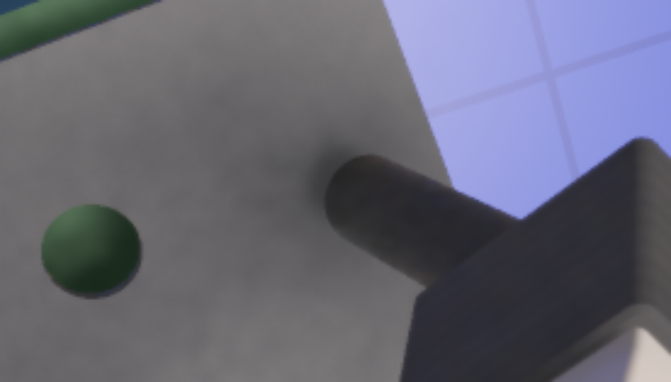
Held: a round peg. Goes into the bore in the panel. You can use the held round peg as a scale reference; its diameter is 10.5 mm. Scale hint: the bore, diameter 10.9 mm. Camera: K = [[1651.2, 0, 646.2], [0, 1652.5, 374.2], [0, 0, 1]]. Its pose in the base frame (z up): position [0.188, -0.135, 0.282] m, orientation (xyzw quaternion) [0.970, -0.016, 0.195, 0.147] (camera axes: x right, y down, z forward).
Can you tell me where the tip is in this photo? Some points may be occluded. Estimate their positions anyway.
(365, 198)

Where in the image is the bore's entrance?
(92, 252)

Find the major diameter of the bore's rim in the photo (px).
102 px

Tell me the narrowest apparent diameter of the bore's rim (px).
94 px

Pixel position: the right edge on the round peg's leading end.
(399, 194)

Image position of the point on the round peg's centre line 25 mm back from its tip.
(454, 245)

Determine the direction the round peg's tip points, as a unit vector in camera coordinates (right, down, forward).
[-0.51, -0.28, 0.82]

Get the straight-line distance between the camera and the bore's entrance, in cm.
19.6 cm

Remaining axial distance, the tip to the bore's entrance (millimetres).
Can't tell exactly when looking along the axis: probably 2 to 23 mm. A side view would help.

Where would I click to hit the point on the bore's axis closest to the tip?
(96, 262)

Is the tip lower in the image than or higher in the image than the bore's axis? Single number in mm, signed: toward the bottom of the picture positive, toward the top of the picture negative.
-4.8

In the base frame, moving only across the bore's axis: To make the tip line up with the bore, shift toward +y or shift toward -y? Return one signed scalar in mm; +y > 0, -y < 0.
-5.6

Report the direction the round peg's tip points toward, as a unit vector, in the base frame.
[-0.14, 0.02, -0.99]

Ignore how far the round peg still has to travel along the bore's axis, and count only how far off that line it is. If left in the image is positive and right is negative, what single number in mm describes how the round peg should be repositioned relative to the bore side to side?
+30.0 mm

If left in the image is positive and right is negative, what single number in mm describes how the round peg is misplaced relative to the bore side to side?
-30.0 mm

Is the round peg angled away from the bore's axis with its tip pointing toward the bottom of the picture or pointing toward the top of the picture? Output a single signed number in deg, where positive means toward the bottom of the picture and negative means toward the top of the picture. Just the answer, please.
-1

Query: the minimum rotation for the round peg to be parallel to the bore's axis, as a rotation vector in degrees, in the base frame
[-1, -8, 0]
